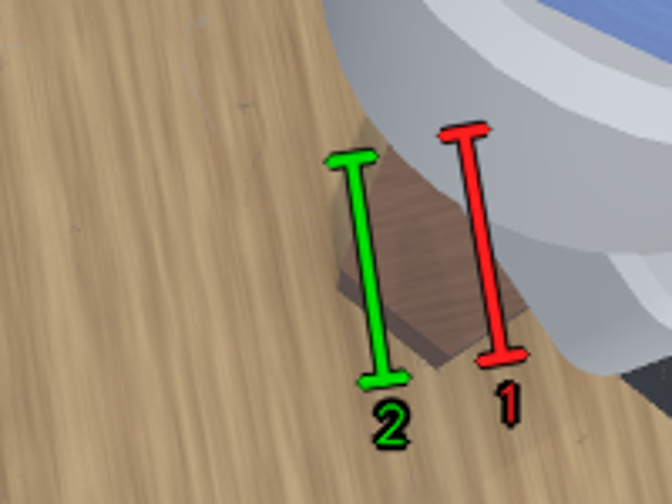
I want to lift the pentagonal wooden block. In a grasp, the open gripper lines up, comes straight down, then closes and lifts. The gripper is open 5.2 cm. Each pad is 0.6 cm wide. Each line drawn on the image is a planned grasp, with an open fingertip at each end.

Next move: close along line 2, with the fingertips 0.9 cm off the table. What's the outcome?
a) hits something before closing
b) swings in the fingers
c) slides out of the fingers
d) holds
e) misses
c
